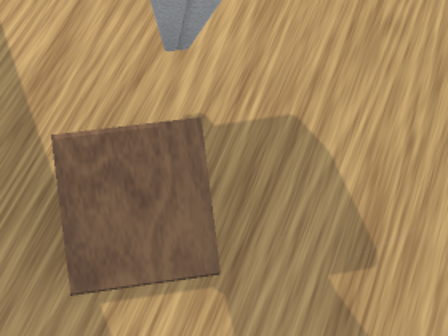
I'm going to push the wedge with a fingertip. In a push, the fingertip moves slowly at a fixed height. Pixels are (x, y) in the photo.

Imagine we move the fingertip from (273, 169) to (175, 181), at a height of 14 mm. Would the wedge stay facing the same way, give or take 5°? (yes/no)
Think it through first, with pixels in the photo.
In the photo, it goes mostly left.
The center of mass is at (132, 192). Projected to the push's height, it's at (133, 187).
The push's line passes through the center of mass.
Pushing left, through the center of mass, slides it with almost no turn.
Answer: yes
